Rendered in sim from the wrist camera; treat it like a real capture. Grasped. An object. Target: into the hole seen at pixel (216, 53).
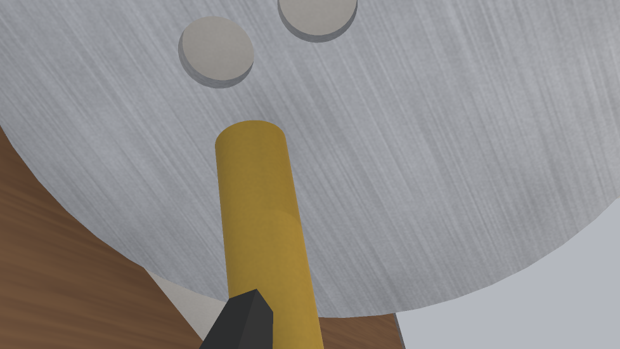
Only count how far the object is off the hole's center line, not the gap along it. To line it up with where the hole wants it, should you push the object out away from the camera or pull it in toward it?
Pull in
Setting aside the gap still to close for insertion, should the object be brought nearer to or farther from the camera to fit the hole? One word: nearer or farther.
nearer
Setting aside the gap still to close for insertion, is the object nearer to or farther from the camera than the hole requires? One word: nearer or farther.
farther
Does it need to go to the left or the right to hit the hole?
left
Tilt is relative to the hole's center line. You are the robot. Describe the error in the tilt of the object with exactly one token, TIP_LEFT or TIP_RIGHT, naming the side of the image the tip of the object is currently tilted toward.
TIP_LEFT
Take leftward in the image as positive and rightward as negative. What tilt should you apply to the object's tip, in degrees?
-18°
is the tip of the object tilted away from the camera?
no
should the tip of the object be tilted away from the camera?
yes
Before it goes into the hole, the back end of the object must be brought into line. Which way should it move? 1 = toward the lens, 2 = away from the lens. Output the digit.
1
